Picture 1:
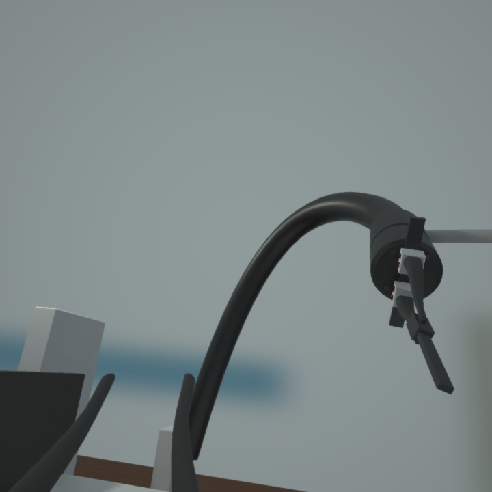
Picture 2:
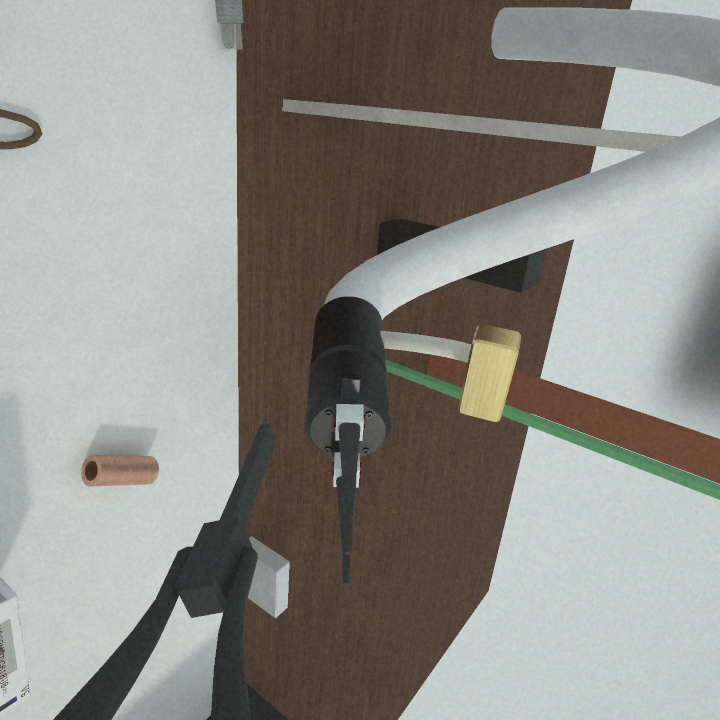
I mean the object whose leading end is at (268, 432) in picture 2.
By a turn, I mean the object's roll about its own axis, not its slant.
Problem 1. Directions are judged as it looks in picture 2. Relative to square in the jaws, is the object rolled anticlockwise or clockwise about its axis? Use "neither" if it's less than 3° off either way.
anticlockwise
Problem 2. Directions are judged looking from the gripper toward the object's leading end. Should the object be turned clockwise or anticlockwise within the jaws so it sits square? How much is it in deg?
clockwise, 16°
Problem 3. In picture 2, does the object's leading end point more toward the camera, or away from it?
away
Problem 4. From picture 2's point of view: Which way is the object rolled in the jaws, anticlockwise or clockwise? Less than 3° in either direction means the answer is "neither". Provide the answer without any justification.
anticlockwise
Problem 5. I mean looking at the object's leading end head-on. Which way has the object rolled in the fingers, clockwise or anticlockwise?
clockwise
